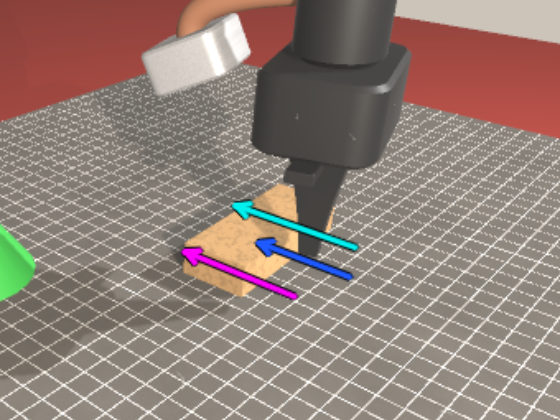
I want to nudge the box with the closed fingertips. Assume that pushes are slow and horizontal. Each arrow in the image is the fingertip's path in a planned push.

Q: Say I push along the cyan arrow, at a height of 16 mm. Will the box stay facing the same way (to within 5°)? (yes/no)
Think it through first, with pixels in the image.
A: The push goes from (355, 247) to (235, 205).
In the image, it goes mostly left.
The center of mass is at (262, 235). Projected to the push's height, it's at (263, 227).
The push's line passes above the center of mass.
Pushing left, above the center of mass, turns it counterclockwise.
Answer: no
